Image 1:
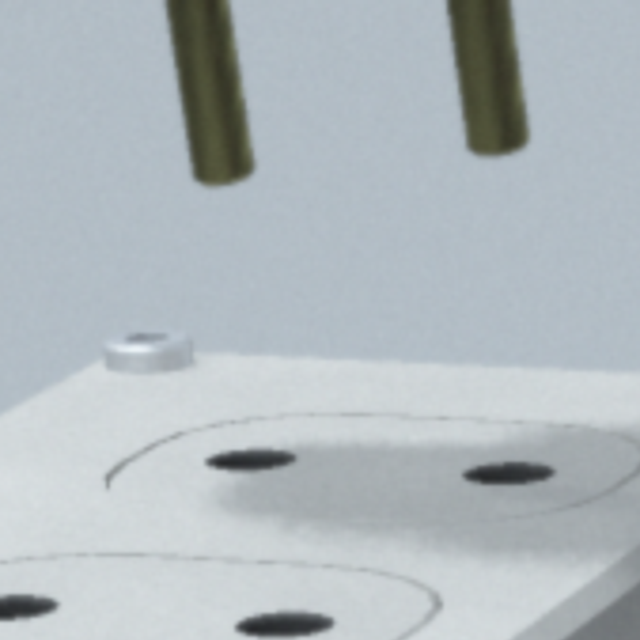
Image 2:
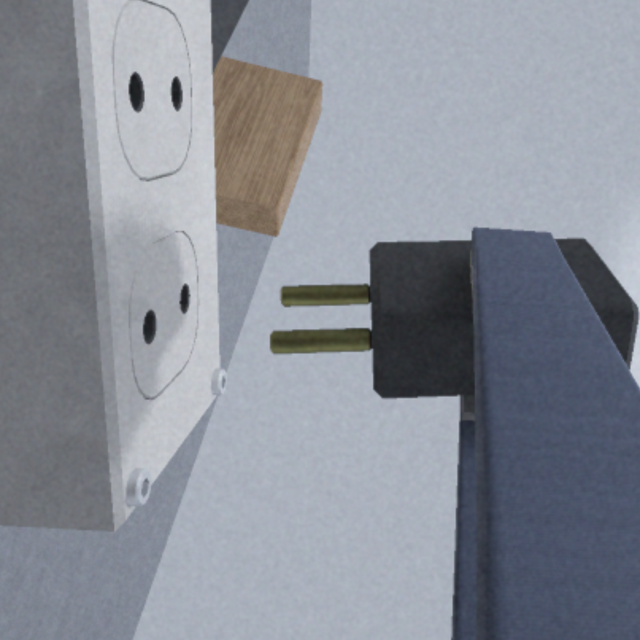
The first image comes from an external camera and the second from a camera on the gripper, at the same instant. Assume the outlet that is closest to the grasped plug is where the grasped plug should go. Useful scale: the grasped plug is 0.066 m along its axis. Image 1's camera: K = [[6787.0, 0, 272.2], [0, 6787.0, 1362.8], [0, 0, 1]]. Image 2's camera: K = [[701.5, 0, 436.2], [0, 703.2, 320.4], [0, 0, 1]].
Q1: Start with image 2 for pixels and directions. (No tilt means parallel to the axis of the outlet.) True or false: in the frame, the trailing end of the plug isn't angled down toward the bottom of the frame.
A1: True

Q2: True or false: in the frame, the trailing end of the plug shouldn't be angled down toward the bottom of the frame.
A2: False

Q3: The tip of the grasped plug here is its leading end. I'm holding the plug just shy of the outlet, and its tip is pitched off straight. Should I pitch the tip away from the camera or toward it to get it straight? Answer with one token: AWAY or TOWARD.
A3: AWAY

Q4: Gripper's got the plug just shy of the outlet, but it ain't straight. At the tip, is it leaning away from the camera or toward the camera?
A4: Toward

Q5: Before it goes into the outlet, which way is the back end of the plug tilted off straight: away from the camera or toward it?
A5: The back end is tilted 4° away from the camera.
